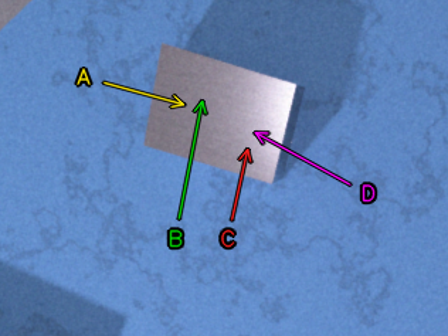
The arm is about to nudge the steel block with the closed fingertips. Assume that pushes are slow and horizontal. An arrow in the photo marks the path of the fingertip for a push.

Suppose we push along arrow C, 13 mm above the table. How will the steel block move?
It slides, and turns counterclockwise by about 20° (seen from above).
